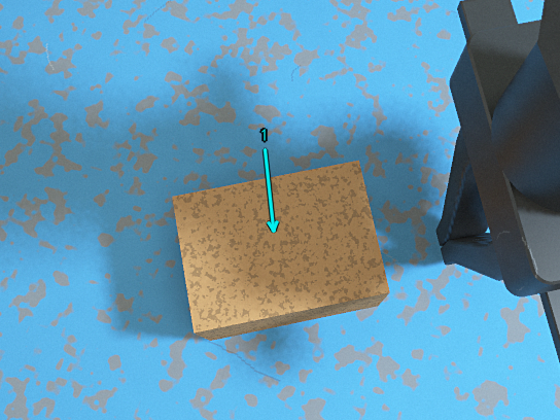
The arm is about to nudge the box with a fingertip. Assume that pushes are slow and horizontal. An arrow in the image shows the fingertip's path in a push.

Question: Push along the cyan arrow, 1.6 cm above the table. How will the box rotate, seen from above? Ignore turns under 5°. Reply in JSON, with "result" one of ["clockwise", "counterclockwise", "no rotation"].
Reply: {"result": "no rotation"}
